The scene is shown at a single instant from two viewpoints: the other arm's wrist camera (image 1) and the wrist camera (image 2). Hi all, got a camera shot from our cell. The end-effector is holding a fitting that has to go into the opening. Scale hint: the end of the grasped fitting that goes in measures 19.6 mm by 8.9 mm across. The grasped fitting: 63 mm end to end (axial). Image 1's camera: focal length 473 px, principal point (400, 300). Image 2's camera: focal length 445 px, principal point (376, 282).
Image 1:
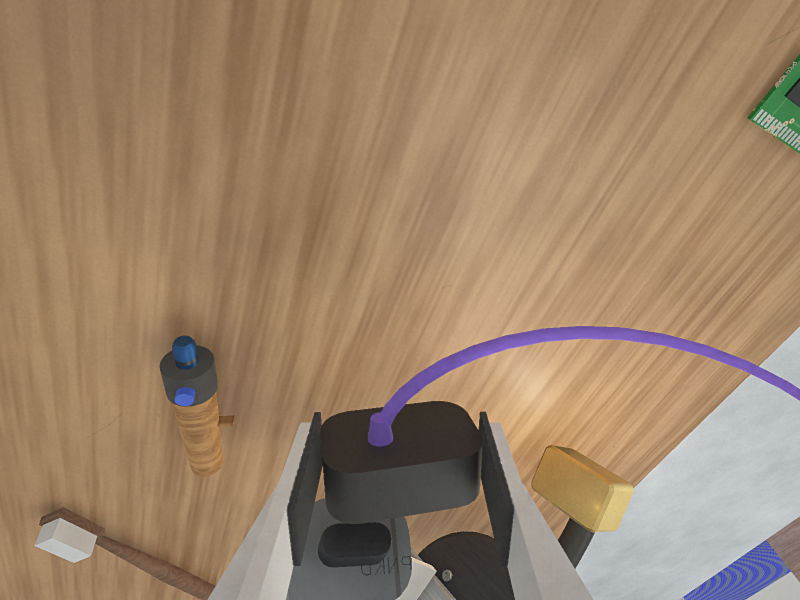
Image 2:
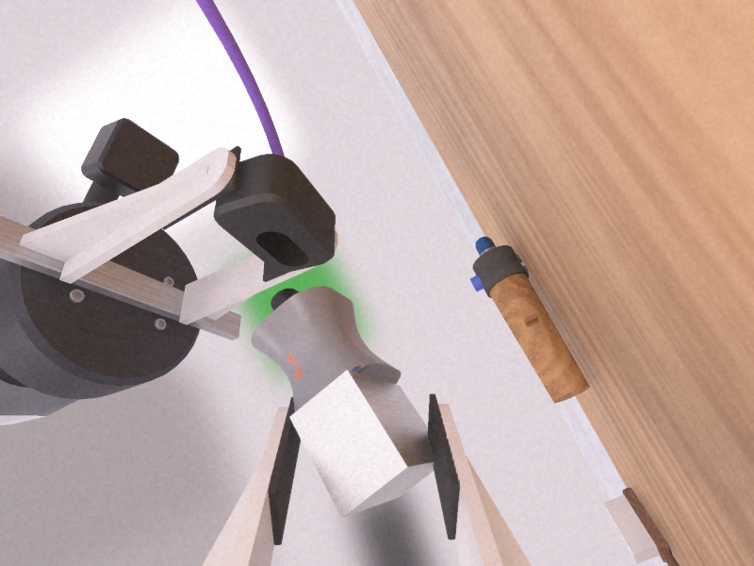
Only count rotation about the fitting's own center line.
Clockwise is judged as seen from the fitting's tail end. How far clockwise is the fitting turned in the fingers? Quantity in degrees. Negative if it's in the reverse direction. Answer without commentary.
-28

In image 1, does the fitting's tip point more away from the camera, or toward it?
Toward

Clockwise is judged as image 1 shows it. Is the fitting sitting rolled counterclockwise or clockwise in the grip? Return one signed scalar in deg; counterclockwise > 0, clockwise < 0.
-28

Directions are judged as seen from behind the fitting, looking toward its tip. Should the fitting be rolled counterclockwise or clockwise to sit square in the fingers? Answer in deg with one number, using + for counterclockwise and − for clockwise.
-28
